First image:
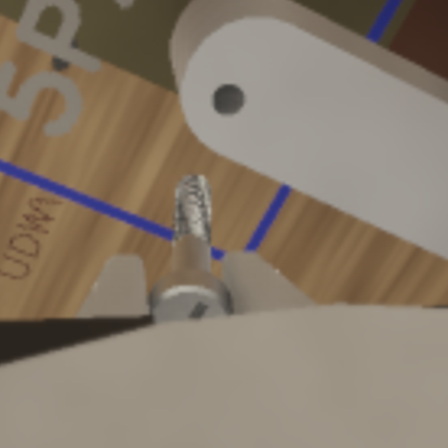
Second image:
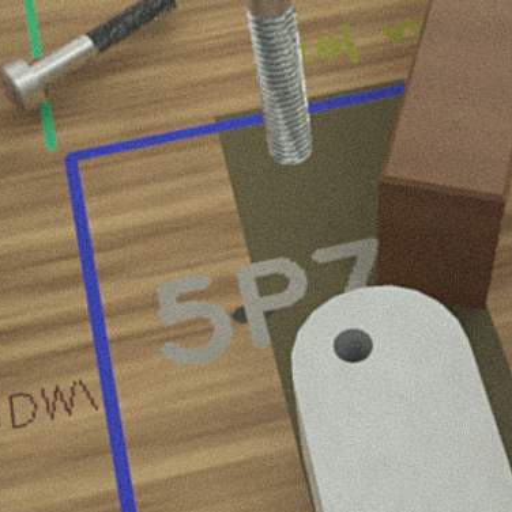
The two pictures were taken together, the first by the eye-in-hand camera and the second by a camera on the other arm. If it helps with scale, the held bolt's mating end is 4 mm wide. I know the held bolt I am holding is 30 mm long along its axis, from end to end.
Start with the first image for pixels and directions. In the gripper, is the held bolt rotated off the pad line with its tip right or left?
Right

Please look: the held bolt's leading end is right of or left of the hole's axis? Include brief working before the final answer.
Tip at [193, 189], hole at [228, 100]
Gap along the axis ≈ 27.4 mm
Pushed straight in, it lands at [176, 108]
Its miss has a component of 52.7 px left
Scale that way ≈ 7.35 px/mm
Offset = 52.7 / 7.35 = 7.2 mm
=> Left

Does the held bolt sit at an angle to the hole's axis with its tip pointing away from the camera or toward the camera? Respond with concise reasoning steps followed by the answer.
Tip at [193, 189]
20 mm back along its center line: [190, 271]
If it were straight, that would be at [211, 275]
The difference has a component of 9.5 px toward the camera
At about 9.26 px/mm, that's 9.5 / 9.26 = 1.0 mm
Its tail end leans asin(1.0 / 20) = 3° that way, so its tip points away from the camera
=> Away

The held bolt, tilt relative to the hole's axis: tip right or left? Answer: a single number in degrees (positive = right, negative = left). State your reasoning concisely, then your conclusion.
Tip at [193, 189]
20 mm back along its center line: [190, 271]
If it were straight, that would be at [211, 275]
The difference has a component of 18.8 px left
At about 10.58 px/mm, that's 18.8 / 10.58 = 1.8 mm
Its tail end leans asin(1.8 / 20) = 5° that way, so its tip points right
=> 5

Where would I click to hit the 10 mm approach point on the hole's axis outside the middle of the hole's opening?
[237, 125]

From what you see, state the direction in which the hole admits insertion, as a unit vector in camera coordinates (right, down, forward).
[-0.06, -0.45, 0.89]

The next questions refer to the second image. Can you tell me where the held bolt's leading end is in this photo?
[291, 150]

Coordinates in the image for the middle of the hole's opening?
[353, 345]

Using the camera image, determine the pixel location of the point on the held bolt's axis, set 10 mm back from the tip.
[278, 61]

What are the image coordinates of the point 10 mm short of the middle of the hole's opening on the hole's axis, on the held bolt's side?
[352, 297]

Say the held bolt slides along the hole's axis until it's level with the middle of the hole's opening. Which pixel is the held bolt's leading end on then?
[306, 309]

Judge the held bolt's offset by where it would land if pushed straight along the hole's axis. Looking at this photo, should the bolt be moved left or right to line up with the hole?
It should be moved right.

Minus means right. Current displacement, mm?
5.1 mm
